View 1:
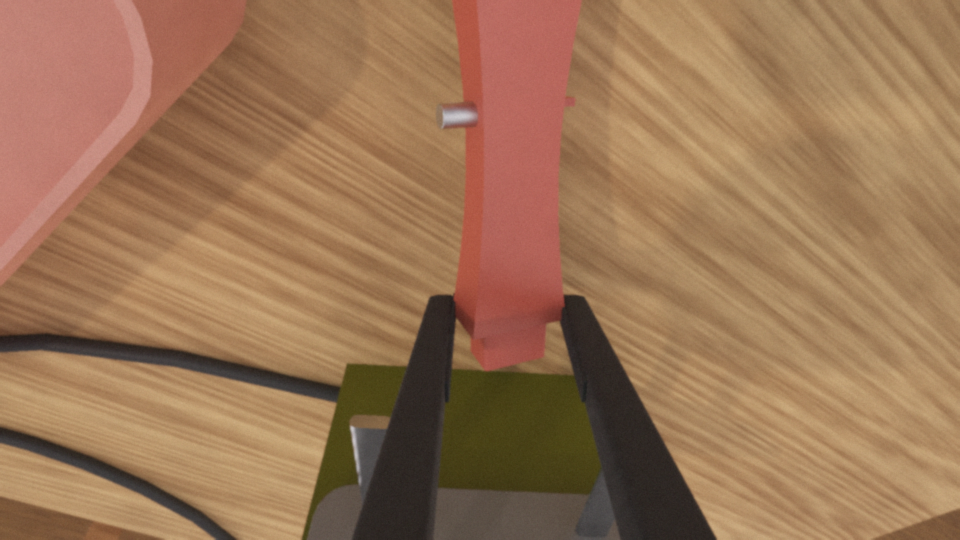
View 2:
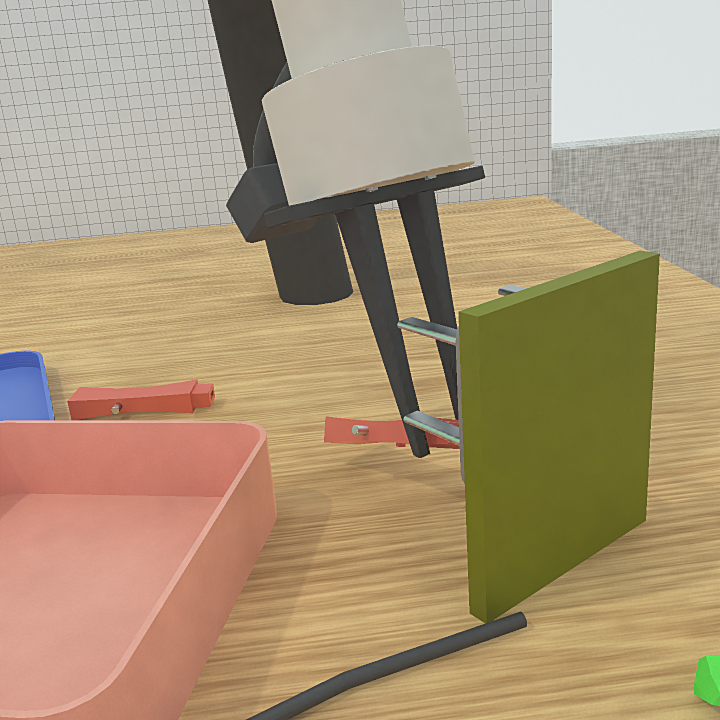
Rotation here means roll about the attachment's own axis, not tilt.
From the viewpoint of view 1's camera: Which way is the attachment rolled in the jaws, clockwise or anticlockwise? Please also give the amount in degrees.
Anticlockwise, 23 degrees
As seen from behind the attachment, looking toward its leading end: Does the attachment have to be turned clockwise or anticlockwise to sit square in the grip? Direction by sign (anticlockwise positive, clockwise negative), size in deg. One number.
-23
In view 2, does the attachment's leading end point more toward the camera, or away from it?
Toward
